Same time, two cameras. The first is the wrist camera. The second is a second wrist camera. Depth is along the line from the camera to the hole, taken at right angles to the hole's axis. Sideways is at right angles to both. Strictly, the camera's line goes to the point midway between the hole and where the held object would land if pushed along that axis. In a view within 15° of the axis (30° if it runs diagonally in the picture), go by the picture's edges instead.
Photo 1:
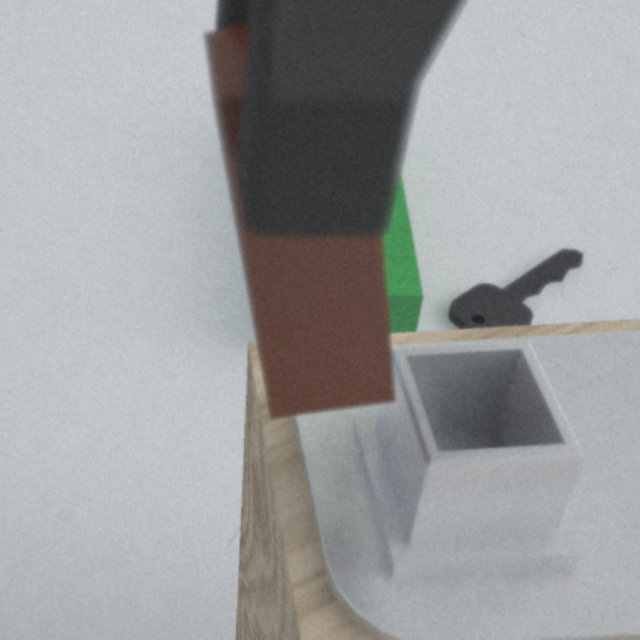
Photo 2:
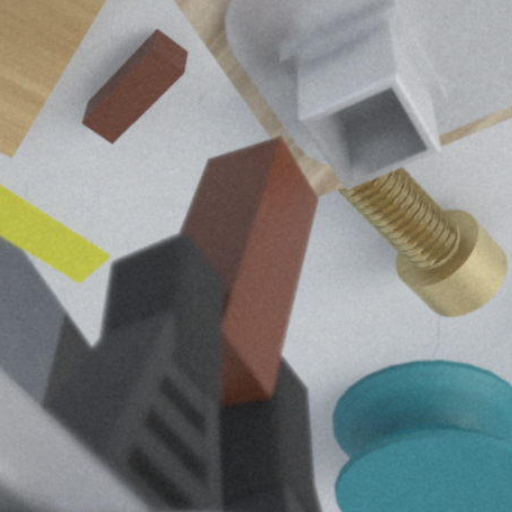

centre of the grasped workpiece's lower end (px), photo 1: x=322, y=366
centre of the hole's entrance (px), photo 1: x=482, y=397
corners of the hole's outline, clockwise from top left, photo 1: x=405, y=355, x=521, y=348, x=566, y=444, x=438, y=451
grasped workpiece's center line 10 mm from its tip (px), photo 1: x=312, y=291
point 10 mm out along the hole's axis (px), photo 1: x=500, y=328
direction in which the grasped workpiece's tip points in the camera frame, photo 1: [0.21, 0.81, 0.55]
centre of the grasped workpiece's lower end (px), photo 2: x=263, y=178
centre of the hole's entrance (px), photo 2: x=370, y=136
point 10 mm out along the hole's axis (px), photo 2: x=375, y=180
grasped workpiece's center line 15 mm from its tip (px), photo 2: x=241, y=249
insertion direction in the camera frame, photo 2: [0.08, -0.64, 0.76]
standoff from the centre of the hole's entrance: 3.1 mm
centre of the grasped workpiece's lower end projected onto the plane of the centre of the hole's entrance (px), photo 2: x=263, y=165
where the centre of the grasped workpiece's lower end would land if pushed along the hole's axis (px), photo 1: x=320, y=386

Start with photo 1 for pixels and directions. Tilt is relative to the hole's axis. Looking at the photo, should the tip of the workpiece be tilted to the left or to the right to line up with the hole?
To the left.

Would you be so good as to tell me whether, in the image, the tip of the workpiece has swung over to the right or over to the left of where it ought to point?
It has swung 10° over to the right.

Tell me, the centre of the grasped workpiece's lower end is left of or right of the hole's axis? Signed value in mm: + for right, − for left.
-15.6

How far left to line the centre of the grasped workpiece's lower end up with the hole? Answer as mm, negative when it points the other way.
-15.6

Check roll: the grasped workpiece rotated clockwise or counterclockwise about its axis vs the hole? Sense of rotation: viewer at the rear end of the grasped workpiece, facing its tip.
clockwise

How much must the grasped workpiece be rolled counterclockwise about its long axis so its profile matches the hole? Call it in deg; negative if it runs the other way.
+2

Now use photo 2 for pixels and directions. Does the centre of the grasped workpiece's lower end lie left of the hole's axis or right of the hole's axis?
left

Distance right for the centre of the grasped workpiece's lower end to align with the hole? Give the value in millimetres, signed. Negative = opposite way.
+15.3
